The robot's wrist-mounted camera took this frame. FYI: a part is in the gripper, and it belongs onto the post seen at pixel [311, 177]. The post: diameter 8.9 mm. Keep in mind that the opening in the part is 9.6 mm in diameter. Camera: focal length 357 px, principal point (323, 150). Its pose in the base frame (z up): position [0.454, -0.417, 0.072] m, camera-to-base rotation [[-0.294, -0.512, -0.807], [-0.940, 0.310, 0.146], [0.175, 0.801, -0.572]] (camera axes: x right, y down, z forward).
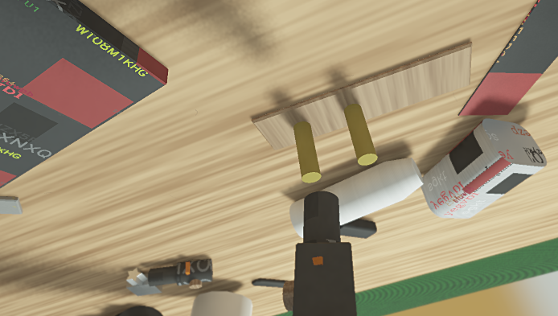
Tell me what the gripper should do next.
Swing the part's rear end 9° right and 6° away from the camera, pivoting on its leading end. Shift the part 2.3 mm left and 13.3 mm away from the camera. Then guide it straight on.
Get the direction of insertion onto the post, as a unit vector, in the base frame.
[0.00, 0.00, -1.00]
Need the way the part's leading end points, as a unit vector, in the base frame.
[-0.13, -0.13, -0.98]
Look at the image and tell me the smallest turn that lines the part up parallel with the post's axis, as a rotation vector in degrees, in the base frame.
[7, -8, 0]
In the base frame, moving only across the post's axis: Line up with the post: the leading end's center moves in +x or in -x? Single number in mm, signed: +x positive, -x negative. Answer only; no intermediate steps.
-12.4
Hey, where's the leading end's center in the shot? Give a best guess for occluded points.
(321, 200)
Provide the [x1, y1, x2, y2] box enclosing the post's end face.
[301, 172, 321, 182]
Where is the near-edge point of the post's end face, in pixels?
(310, 172)
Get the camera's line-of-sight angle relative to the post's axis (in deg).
59
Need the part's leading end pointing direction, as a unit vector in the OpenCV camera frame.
[-0.01, -0.76, 0.65]
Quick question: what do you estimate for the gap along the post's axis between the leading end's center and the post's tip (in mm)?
19.1
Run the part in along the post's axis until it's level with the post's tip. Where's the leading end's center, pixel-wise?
(313, 160)
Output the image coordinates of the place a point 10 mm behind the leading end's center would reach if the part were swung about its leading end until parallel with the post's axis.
(326, 223)
